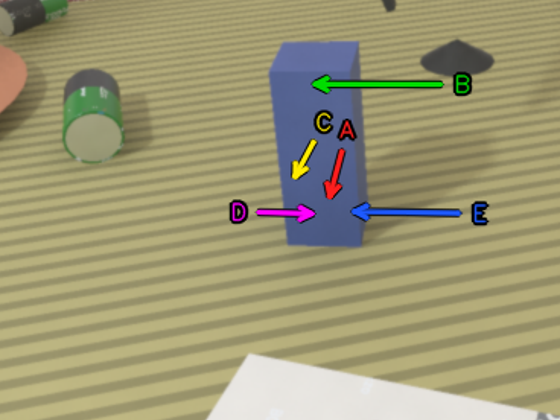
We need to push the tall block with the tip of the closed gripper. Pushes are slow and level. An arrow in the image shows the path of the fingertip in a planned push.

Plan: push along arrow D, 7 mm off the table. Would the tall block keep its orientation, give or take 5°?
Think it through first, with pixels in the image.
The push goes from (258, 212) to (312, 213).
In the image, it goes mostly right.
The center of mass is at (322, 145). Projected to the push's height, it's at (328, 213).
The push's line passes through the center of mass.
Pushing right, through the center of mass, slides it with almost no turn.
Answer: Yes.
